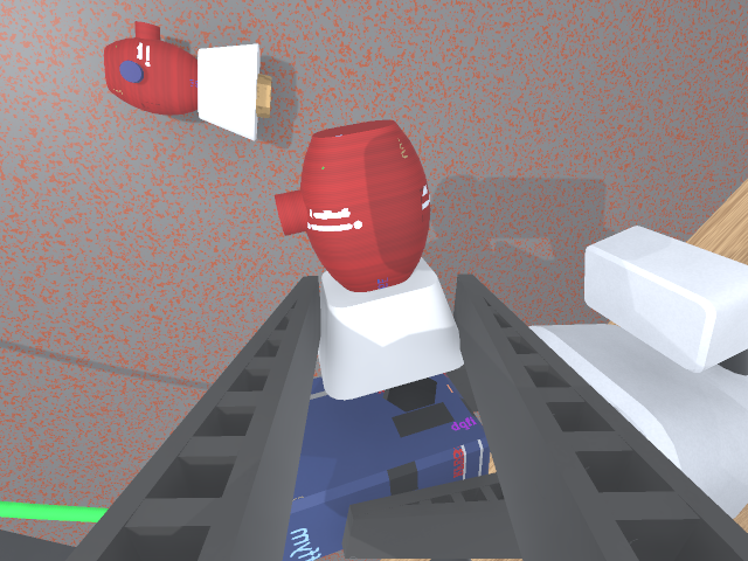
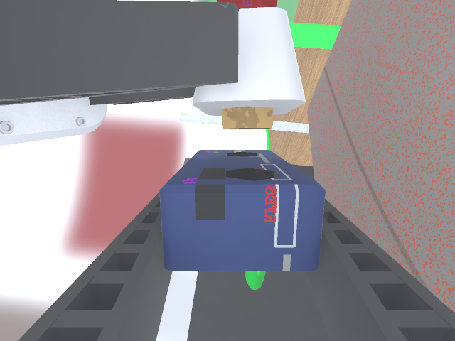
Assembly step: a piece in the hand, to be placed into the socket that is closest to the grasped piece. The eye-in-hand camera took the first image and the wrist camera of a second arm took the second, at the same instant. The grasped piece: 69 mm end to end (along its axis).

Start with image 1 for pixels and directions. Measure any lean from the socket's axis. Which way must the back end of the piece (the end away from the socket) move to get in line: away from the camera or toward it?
Away from the camera

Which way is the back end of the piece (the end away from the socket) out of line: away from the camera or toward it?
Toward it

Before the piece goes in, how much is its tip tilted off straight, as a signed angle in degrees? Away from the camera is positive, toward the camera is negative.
+2°

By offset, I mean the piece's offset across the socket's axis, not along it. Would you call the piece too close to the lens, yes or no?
Yes

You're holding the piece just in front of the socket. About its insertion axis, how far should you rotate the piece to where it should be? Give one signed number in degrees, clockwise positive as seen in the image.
-4°

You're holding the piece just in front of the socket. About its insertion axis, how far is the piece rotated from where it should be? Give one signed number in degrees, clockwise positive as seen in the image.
+4°

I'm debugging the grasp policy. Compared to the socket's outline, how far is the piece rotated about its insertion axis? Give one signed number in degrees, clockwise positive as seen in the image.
4°

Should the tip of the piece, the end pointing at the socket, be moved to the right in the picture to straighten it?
No

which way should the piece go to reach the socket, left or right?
right

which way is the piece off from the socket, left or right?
left
